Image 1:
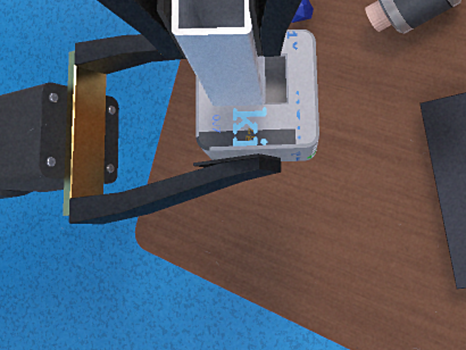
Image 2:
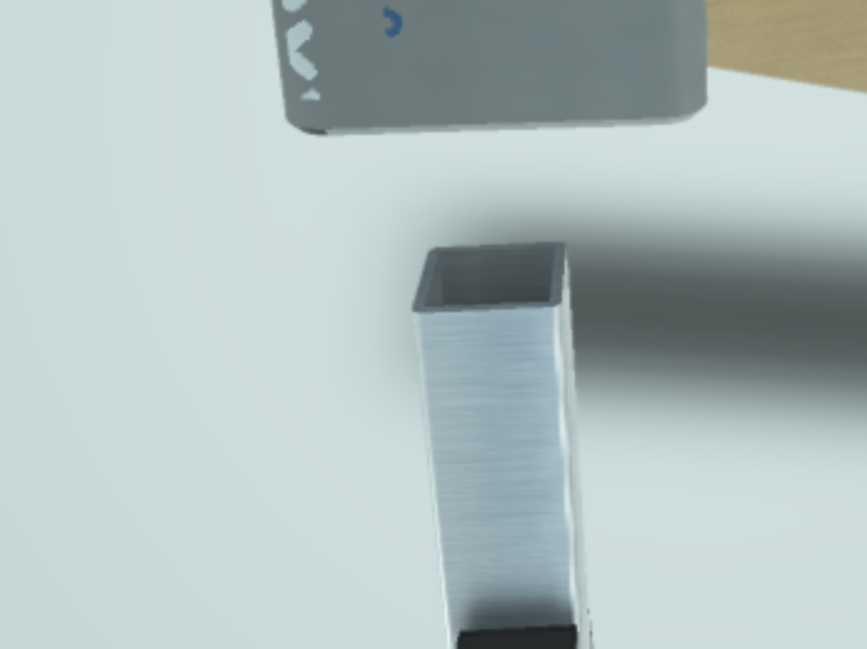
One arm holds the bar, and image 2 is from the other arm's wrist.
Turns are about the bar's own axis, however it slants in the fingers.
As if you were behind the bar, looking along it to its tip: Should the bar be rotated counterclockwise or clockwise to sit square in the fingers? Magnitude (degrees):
0°
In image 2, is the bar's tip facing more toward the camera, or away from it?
toward
